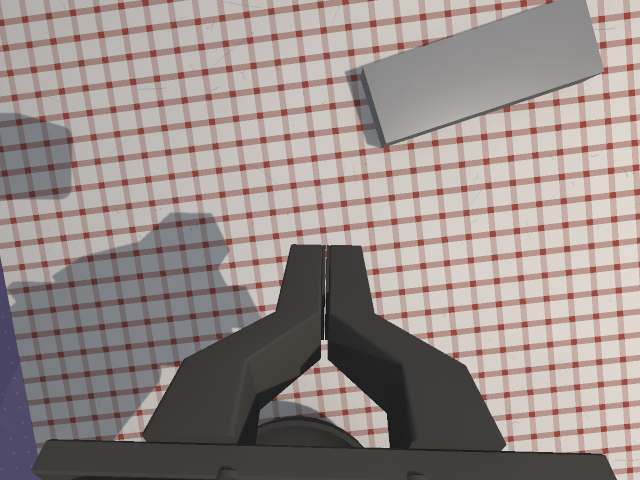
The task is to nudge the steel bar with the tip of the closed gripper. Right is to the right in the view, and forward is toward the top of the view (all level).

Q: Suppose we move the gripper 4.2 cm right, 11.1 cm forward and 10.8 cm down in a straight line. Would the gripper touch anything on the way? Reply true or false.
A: true
